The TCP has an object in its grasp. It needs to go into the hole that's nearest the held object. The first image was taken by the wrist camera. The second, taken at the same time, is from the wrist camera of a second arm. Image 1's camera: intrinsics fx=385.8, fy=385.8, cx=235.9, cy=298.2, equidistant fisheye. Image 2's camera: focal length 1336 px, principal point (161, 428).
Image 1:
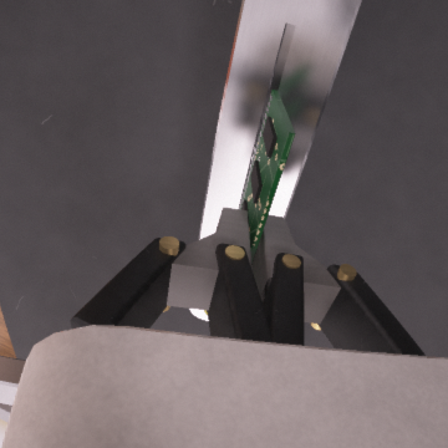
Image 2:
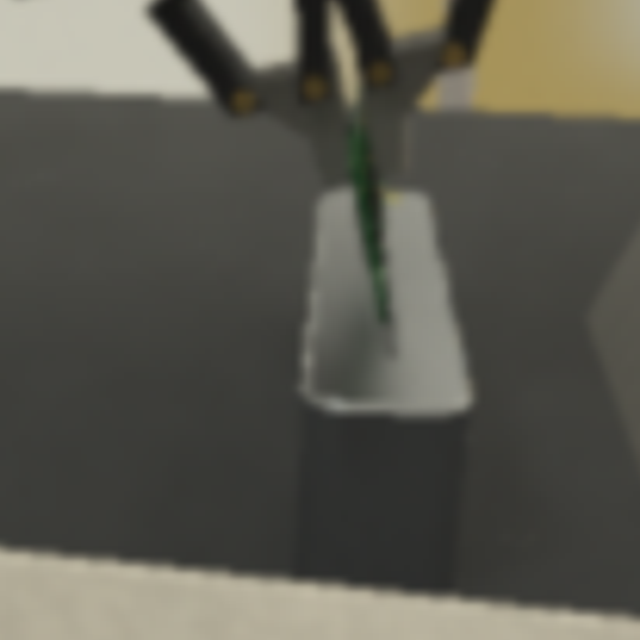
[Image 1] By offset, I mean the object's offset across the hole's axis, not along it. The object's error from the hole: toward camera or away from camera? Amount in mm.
Away from camera, 19.4 mm.
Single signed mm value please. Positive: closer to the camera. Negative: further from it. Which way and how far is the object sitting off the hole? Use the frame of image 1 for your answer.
-19.4
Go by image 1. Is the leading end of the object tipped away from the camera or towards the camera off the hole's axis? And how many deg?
away, 7°
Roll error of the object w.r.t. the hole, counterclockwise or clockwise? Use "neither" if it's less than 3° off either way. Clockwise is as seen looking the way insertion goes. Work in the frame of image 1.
neither
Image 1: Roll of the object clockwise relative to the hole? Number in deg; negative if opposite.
+1
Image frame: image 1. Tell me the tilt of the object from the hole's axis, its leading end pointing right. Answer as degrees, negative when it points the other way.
-13
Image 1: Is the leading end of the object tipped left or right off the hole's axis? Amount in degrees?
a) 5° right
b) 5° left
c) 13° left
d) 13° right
c
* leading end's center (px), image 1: (244, 198)
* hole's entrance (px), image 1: (258, 143)
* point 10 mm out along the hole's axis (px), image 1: (252, 158)
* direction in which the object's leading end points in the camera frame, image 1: [-0.03, -0.74, 0.67]
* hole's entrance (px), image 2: (384, 295)
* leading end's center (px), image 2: (384, 253)
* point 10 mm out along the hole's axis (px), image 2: (387, 250)
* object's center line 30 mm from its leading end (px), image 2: (359, 126)
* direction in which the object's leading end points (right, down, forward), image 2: [0.25, 0.87, 0.43]
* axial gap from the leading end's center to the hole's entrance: 4.0 mm
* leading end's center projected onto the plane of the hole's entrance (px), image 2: (383, 270)
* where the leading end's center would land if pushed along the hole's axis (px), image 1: (246, 191)
